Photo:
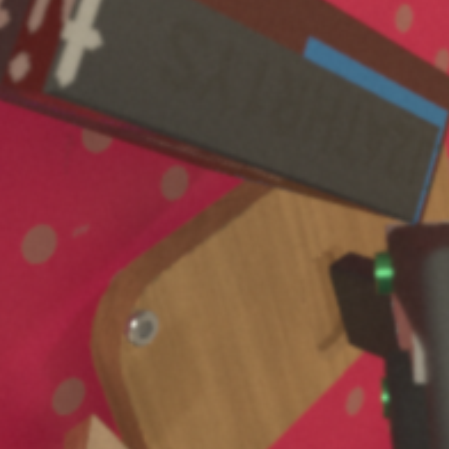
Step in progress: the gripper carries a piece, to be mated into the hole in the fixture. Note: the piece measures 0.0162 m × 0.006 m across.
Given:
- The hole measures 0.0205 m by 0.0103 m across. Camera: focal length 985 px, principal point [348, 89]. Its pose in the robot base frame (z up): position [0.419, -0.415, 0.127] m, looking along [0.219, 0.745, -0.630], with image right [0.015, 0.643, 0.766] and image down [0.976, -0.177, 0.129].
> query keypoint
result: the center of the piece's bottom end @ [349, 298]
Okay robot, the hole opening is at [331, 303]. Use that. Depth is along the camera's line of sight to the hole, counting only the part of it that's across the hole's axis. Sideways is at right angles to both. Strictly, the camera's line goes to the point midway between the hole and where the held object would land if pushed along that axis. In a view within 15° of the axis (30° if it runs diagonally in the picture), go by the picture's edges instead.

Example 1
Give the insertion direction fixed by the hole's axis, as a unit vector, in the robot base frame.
[0.00, 0.00, -1.00]

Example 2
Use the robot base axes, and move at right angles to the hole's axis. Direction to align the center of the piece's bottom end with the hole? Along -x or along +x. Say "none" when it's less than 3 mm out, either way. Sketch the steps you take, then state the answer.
Move toward the bottom of the picture ≈ 1.9 mm, along [0.85, -0.52, 0.00]
Move to the far side ≈ 20.8 mm, along [0.52, 0.85, 0.00]
x: 1.9 × 0.85 + 20.8 × 0.52 = 12.4 mm
So: +x

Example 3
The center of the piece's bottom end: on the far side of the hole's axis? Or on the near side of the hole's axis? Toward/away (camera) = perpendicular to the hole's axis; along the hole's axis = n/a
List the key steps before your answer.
Tip at [349, 298], hole at [331, 303]
Gap along the axis ≈ 19.0 mm
Pushed straight in, it lands at [269, 270]
Its miss has a component of 69.0 px to the near side
Scale that way ≈ 3.32 px/mm
Offset = 69.0 / 3.32 = 20.8 mm
So: Near side

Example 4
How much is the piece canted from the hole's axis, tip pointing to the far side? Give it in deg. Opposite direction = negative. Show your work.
Tip at [349, 298]
10 mm back along its center line: [391, 313]
If it were straight, that would be at [396, 314]
The difference has a component of 5.1 px to the near side
At about 3.42 px/mm, that's 5.1 / 3.42 = 1.5 mm
Its back end leans asin(1.5 / 10) = 9° that way, so its tip points to the far side
So: +9

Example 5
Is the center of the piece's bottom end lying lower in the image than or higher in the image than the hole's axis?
Higher

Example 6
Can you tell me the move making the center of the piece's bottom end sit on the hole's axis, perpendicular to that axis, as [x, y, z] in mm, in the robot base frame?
[12.5, 16.7, 0.0]

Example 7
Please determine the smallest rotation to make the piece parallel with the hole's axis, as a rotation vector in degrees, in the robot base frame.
[-8, 4, 0]

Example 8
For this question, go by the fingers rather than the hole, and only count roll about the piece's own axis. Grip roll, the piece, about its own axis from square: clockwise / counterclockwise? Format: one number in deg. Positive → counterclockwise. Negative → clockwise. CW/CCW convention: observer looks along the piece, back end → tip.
+11
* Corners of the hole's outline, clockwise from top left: [303, 275], [337, 246], [356, 329], [324, 360]
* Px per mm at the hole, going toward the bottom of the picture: 5.2
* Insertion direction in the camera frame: [-0.77, -0.13, 0.63]
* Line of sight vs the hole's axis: 53°
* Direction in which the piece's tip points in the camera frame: [-0.67, -0.09, 0.74]
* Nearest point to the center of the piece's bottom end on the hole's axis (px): [408, 330]
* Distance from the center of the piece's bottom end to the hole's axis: 20.9 mm
